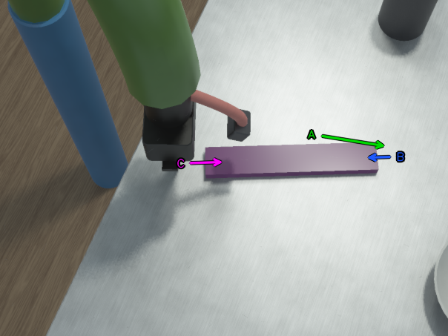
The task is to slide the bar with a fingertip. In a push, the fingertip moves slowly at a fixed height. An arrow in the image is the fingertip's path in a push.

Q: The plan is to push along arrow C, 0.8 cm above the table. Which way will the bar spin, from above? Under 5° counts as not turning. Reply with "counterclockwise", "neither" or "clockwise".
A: neither
